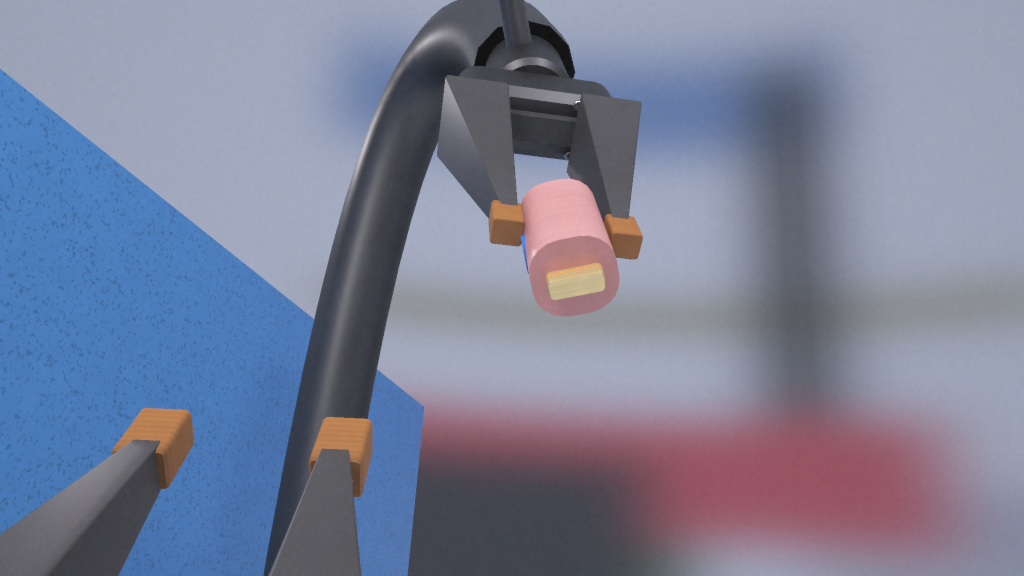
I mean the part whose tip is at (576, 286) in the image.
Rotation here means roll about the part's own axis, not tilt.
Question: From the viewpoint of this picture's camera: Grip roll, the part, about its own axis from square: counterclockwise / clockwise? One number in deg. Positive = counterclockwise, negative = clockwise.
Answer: 19.7
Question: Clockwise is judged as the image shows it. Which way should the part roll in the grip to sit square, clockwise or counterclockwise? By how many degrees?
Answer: 19.7° clockwise
